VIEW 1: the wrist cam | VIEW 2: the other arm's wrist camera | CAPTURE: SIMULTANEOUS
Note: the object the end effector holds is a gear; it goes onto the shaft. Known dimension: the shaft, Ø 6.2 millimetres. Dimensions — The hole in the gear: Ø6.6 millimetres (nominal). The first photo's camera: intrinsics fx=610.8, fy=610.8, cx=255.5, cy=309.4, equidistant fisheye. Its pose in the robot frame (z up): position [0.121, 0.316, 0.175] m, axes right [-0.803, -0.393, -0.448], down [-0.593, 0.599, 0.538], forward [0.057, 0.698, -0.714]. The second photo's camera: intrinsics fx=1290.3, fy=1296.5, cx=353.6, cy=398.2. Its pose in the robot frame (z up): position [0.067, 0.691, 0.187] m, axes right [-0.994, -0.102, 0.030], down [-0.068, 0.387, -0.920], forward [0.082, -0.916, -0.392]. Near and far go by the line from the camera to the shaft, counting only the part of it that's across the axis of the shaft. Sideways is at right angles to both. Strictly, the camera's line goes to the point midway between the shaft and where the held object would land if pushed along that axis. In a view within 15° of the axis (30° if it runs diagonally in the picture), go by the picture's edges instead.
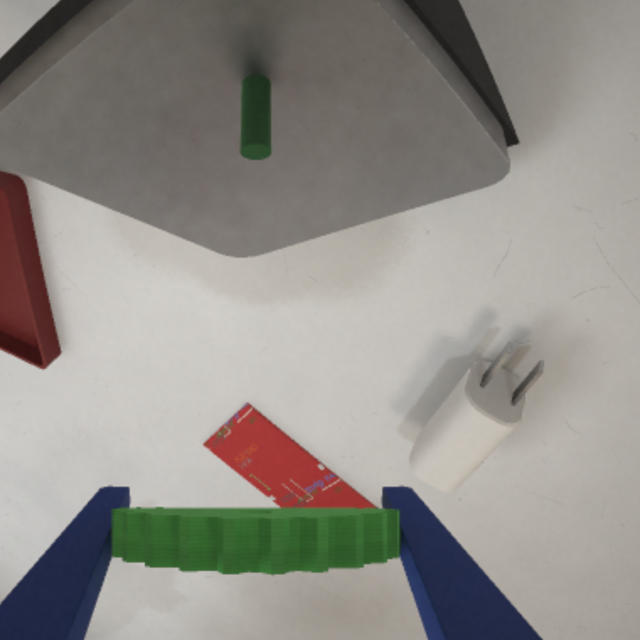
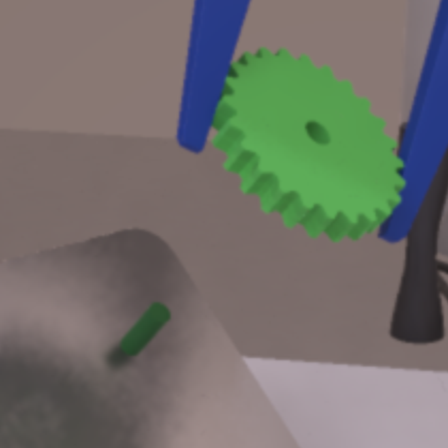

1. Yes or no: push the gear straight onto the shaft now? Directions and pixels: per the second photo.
Yes. It's lined up and straight, so guide it straight on.
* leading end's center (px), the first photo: (256, 511)
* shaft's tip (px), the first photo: (255, 152)
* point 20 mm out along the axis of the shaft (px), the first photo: (255, 244)
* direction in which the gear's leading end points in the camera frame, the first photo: [0.00, -0.96, 0.29]
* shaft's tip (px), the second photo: (160, 312)
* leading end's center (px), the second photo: (300, 153)
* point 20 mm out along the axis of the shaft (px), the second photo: (197, 269)
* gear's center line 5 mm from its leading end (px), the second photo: (312, 139)
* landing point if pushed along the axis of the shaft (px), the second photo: (160, 312)
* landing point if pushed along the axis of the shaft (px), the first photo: (256, 152)
